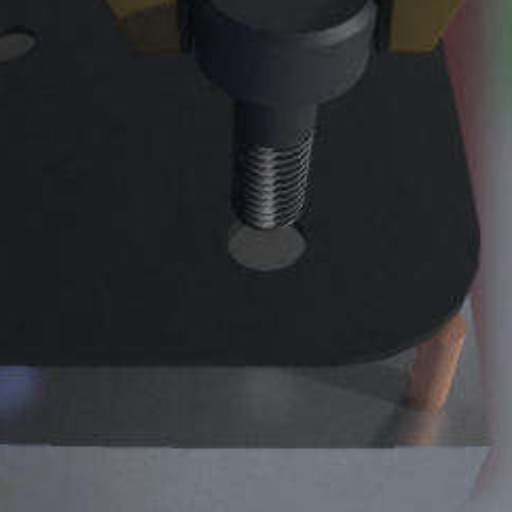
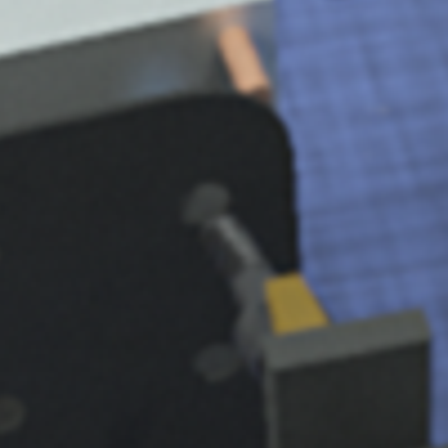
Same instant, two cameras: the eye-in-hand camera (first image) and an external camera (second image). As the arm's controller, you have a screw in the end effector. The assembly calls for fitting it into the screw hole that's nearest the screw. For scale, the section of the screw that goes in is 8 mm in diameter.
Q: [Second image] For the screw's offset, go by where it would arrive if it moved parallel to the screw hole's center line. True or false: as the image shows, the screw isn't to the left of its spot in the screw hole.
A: True
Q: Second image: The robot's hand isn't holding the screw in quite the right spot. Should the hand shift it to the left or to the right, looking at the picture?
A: It should shift it to the left.
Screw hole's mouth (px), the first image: (266, 239)
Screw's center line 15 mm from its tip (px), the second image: (256, 288)
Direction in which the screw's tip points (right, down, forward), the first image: [-0.07, 0.45, 0.89]
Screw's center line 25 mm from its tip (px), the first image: (281, 37)
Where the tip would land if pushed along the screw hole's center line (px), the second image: (210, 202)
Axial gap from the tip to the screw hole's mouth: 7.4 mm
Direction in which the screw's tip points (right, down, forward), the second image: [-0.41, -0.59, 0.69]
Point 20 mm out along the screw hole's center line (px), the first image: (263, 109)
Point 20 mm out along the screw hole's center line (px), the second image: (234, 287)
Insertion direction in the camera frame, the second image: [-0.29, -0.68, 0.67]
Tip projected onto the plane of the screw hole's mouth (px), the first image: (267, 246)
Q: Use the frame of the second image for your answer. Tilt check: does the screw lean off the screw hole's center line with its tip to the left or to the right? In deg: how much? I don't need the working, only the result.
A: Left, 8°
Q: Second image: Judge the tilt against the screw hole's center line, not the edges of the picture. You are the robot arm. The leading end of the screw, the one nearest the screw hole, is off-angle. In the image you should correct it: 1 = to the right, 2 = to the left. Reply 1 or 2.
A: 1
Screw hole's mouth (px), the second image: (203, 204)
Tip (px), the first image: (266, 203)
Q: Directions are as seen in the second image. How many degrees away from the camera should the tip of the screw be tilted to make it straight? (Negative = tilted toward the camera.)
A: -2°
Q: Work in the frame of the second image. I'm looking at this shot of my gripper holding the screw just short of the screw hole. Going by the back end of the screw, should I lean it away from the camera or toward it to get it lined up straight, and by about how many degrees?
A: Away from the camera, 2°
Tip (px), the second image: (221, 232)
